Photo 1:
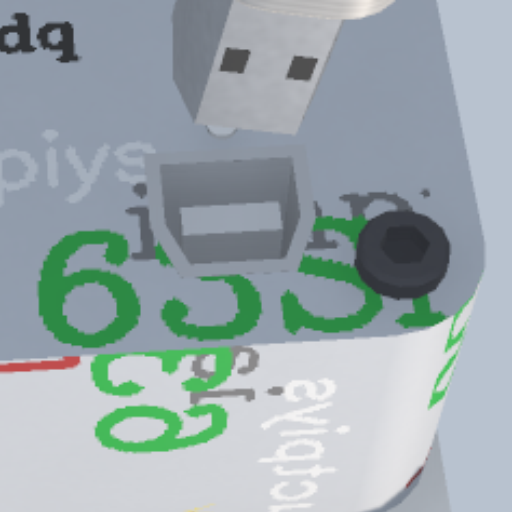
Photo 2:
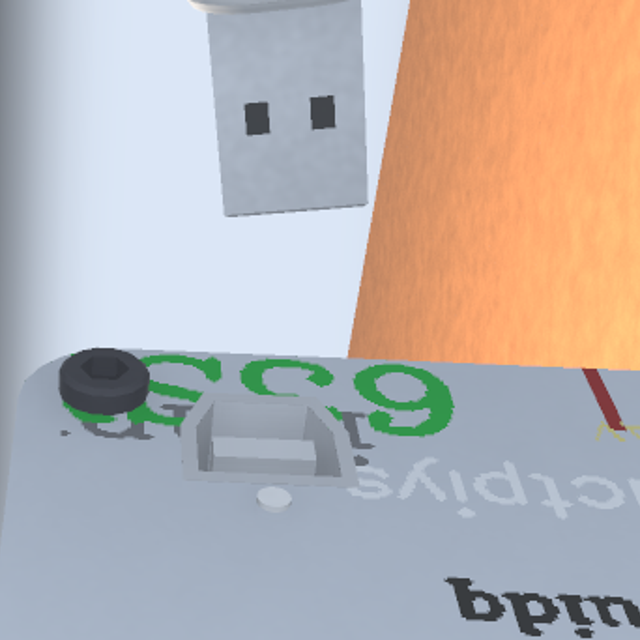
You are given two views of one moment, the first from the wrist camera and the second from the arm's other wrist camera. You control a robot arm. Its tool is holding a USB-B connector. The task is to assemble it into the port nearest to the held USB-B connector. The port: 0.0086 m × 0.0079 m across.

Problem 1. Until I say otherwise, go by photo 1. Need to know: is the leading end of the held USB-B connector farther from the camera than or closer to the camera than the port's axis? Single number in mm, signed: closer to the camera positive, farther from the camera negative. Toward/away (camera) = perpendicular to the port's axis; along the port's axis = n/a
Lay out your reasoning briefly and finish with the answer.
Photo 1: tip at x=243, y=77, port at x=231, y=210
Photo 2: tip at x=294, y=189, port at x=265, y=437
Let g be the gap along the axis, d the offset away from photo 1's camera, and s the offset to the right in photo 1
s ≈ 0.1 mm
In photo 1 it looks 7.2 mm out along the axis: 0.6 g + 0.8 d = 7.2
In photo 2 it looks 14.6 mm out along the axis: 0.83 g - 0.55 d + 0.01 s = 14.6
Solving: g = 15.7 mm, d = -2.8 mm
So: 2.8
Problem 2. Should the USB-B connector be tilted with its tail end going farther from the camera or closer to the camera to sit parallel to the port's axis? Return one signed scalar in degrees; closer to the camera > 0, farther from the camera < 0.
-2
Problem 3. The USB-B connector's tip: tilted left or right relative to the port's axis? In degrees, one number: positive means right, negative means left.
-10
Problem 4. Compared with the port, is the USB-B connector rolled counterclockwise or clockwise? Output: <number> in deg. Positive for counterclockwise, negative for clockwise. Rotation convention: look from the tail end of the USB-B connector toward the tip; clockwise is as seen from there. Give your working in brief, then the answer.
Across its tip, its midline runs from x=171, y=69 to x=313, y=85
Matched to the port, that would run from x=171, y=74 to x=313, y=81
So it's rolled about 4° clockwise
So: -4
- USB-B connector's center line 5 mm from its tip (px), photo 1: x=263, y=17
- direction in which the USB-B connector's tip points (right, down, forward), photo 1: [-0.17, 0.41, 0.90]
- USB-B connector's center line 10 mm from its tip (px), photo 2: x=284, y=17
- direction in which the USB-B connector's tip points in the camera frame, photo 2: [0.13, 0.85, 0.51]
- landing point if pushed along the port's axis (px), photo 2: x=267, y=413
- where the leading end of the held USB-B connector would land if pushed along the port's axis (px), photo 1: x=230, y=246
